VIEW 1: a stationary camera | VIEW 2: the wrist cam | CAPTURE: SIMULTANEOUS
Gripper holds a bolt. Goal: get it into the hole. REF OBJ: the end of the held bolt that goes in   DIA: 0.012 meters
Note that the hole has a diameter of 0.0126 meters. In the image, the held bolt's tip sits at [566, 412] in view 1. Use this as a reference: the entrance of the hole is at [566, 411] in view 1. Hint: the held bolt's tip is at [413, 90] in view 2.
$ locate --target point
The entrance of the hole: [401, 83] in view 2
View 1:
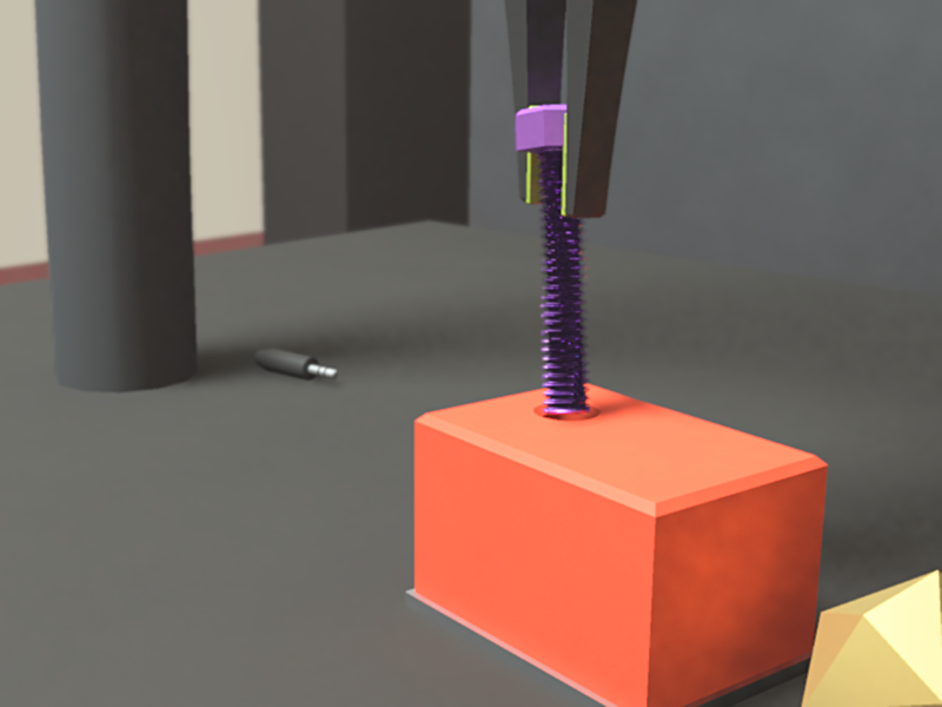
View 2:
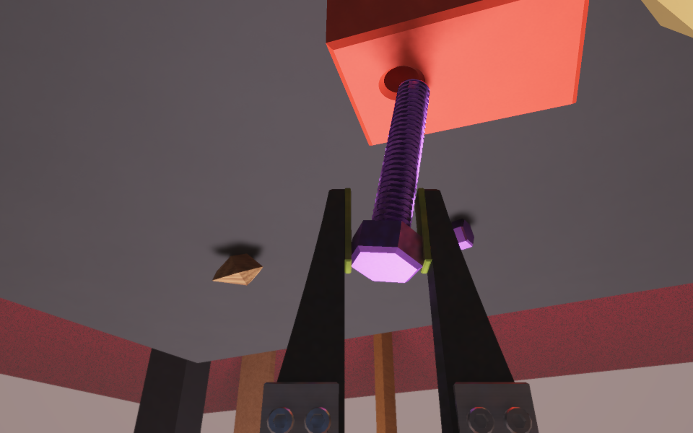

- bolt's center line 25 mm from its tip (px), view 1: [564, 309]
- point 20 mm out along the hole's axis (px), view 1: [569, 332]
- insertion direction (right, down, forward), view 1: [-0.01, 0.97, 0.24]
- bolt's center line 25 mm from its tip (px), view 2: [405, 141]
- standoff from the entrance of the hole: 0.0012 m
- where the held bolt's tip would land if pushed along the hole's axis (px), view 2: [413, 88]
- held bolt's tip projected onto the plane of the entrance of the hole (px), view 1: [566, 417]
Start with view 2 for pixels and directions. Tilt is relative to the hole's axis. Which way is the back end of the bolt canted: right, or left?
It's canted left.
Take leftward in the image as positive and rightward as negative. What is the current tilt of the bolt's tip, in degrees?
-11°
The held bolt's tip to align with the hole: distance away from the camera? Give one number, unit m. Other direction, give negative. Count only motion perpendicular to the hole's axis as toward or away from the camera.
-0.0029
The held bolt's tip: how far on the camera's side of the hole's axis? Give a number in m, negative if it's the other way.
-0.0029
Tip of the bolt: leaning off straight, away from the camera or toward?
Away
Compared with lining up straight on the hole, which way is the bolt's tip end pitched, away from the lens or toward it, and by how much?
Away from the lens, 4°
